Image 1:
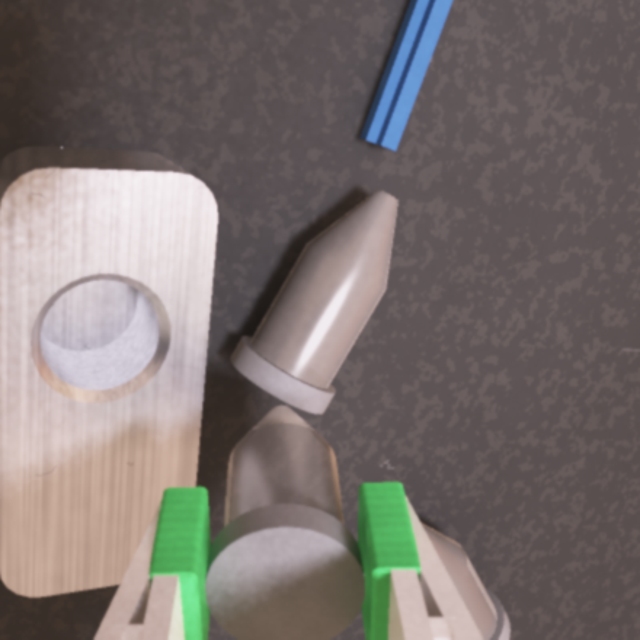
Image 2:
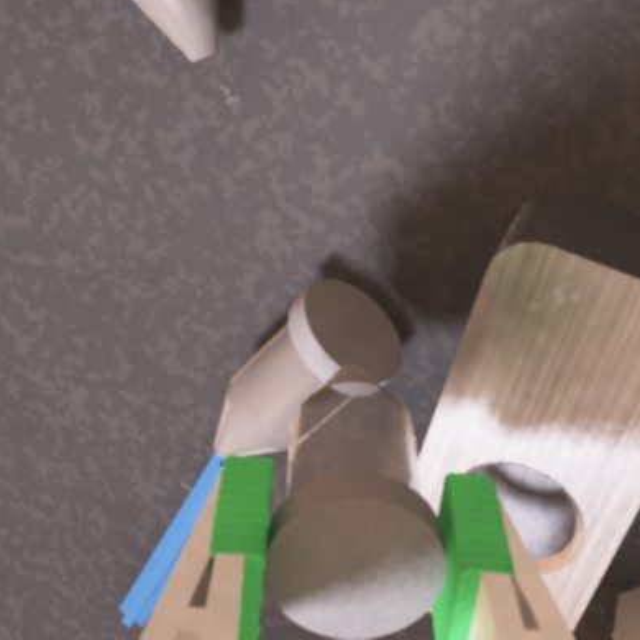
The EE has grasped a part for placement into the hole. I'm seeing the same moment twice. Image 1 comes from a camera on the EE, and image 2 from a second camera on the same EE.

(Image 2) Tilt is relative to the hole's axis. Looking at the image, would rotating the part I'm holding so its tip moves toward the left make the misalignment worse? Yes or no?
Yes

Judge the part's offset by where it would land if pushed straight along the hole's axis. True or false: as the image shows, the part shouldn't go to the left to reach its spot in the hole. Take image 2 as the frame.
True

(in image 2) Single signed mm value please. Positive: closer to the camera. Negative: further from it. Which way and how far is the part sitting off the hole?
14.5

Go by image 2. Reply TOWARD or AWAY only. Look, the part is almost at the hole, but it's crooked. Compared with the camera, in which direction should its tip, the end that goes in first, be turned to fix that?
TOWARD
